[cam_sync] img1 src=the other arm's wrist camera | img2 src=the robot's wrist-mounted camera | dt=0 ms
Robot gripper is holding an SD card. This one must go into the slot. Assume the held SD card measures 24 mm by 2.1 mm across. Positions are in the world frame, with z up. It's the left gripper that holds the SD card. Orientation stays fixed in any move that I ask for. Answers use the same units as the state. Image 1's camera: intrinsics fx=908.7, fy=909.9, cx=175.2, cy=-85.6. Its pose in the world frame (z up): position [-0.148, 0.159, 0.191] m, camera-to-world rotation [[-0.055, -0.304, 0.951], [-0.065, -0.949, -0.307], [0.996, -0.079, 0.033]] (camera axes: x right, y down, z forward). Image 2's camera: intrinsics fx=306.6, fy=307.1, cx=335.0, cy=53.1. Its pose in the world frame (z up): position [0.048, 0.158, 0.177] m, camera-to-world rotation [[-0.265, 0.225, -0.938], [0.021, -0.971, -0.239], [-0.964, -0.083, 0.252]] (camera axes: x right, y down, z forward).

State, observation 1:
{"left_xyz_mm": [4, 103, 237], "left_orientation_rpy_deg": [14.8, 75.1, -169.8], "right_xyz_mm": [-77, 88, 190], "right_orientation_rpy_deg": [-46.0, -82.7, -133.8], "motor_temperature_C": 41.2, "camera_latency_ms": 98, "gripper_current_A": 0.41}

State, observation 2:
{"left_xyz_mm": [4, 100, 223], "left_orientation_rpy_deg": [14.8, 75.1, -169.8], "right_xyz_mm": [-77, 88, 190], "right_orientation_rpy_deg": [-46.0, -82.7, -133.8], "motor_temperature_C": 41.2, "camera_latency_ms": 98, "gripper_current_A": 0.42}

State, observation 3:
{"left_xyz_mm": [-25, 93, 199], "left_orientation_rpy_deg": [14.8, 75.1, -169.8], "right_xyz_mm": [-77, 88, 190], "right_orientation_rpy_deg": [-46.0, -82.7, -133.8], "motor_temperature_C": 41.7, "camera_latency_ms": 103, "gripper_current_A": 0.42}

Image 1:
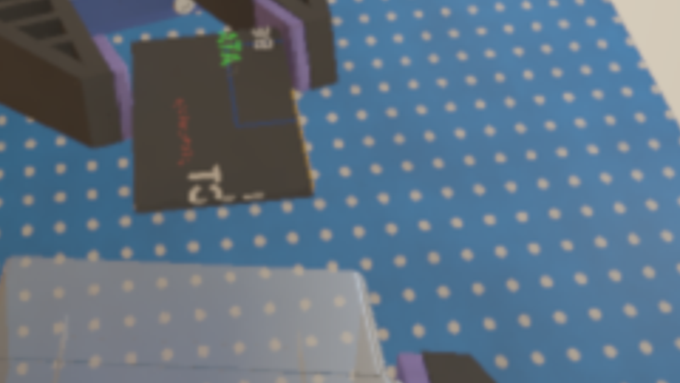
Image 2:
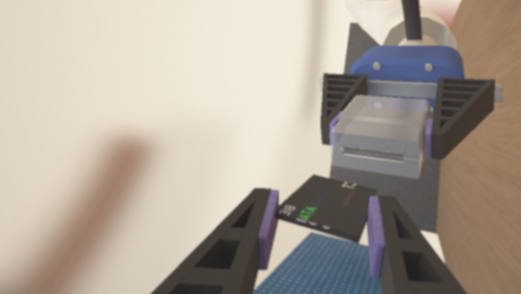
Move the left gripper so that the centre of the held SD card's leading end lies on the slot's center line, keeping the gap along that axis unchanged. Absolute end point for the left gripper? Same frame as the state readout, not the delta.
[-25, 93, 194]
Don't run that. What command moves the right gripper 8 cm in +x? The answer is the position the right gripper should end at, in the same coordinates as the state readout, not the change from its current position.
[3, 88, 190]
